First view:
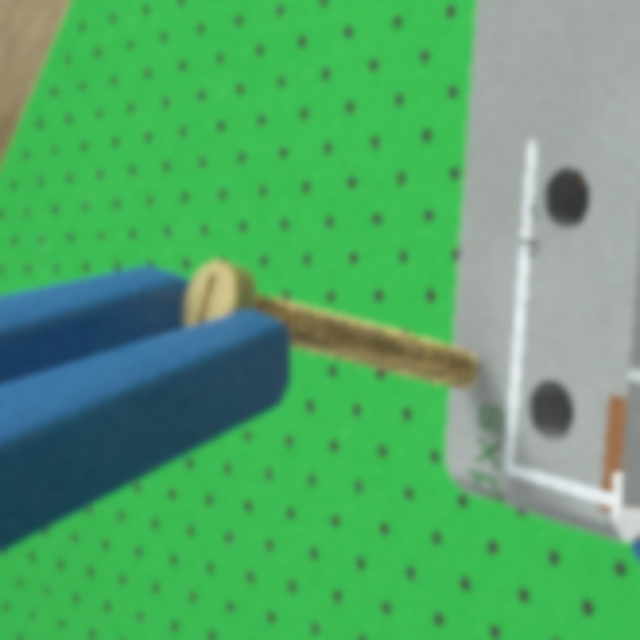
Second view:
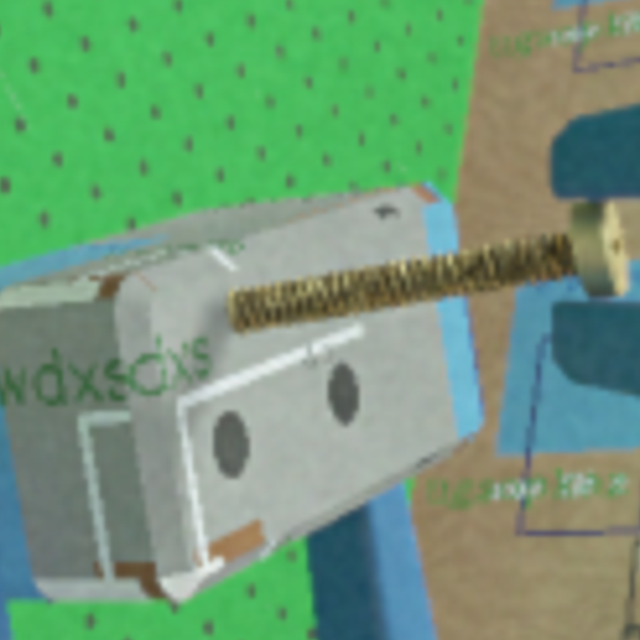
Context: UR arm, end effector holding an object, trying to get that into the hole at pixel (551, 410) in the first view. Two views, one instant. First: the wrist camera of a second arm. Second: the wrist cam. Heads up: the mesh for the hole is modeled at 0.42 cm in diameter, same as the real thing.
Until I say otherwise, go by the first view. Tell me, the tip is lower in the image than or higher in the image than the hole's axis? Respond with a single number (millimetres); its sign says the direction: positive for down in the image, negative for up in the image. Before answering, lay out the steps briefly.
Tip at (466, 370), hole at (551, 410)
Gap along the axis ≈ 0.8 mm
Pushed straight in, it lands at (473, 369)
Its miss has a component of 46.4 px up in the image
Scale that way ≈ 14.14 px/mm
Offset = 46.4 / 14.14 = 3.3 mm
So: -3.3
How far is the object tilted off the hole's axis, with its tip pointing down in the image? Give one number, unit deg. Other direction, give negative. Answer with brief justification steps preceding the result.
Tip at (466, 370)
20 mm back along its center line: (246, 312)
If it were straight, that would be at (244, 385)
The difference has a component of 72.7 px up in the image
At about 15.21 px/mm, that's 72.7 / 15.21 = 4.8 mm
Its rear end leans asin(4.8 / 20) = 14° that way, so its tip points down in the image
So: 14
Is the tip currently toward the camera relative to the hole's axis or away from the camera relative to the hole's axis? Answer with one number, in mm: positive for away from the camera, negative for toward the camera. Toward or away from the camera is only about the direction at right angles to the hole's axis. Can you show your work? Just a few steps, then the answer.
The first view: tip at (466, 370), hole at (551, 410)
The second view: tip at (234, 312), hole at (231, 444)
Let g be the gap along the axis, d the offset away from the first view's camera, and s the offset downward in the first view
s ≈ -3.3 mm
In the first view it looks 5.8 mm out along the axis: 0.69 g + 0.72 d + 0.01 s = 5.8
In the second view it looks 0.6 mm out along the axis: 0.85 g - 0.22 d - 0.47 s = 0.6
Solving: g = 0.8 mm, d = 7.4 mm
So: 7.4
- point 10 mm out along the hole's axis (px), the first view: (445, 420)
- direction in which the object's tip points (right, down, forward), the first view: [0.79, 0.24, 0.56]
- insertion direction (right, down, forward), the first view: [0.80, 0.01, 0.60]
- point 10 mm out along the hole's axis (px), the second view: (377, 438)
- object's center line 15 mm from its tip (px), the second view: (474, 270)
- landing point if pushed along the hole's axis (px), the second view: (223, 313)
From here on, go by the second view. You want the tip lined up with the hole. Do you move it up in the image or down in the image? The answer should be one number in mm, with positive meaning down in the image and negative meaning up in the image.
8.0
